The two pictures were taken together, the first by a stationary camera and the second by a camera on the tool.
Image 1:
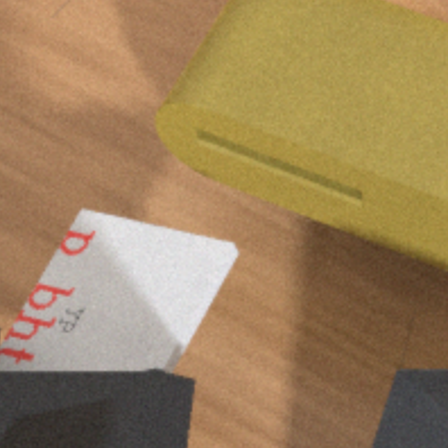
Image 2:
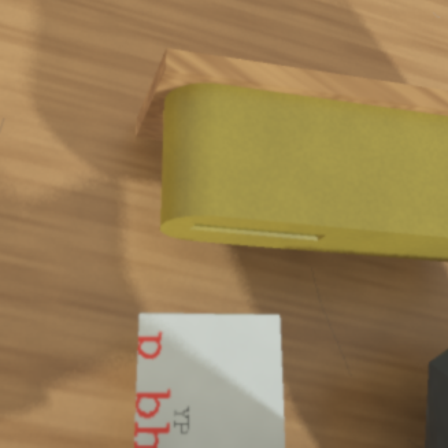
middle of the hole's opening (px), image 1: (276, 166)
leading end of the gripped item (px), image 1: (159, 229)
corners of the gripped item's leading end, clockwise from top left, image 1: (82, 207), (234, 242), (239, 251), (87, 217)
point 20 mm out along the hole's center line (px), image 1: (206, 281)
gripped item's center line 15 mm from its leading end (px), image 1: (107, 321)
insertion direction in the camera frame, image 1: [0.44, -0.75, 0.50]
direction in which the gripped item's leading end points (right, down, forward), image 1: [0.42, -0.78, 0.47]
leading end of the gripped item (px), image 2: (209, 314)
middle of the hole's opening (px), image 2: (258, 232)
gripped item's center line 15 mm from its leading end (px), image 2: (209, 409)
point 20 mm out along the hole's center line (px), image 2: (262, 345)
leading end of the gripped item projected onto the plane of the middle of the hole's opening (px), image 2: (209, 228)
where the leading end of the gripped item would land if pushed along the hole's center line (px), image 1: (213, 143)
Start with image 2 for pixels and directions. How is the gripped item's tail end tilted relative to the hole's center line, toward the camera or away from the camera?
away
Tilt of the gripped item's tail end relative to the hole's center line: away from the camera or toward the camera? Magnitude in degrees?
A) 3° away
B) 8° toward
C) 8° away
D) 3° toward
A
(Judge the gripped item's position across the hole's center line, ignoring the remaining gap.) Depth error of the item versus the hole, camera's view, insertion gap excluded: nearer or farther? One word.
nearer
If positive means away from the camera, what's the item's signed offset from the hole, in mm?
-3 mm
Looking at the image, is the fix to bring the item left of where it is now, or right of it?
The fix is to bring it right.
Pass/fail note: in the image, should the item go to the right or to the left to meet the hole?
To the right
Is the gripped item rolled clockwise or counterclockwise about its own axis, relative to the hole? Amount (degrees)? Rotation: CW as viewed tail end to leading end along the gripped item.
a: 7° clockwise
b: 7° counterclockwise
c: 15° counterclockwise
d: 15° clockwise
c
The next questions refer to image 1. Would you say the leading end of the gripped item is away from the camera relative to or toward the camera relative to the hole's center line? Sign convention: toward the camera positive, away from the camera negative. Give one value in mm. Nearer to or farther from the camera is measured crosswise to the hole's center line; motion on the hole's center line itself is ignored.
-4
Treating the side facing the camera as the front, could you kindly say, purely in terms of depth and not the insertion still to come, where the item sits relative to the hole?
Behind it
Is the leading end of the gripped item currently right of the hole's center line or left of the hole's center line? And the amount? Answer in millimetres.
9 mm left
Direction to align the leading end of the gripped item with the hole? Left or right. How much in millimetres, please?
9 mm right
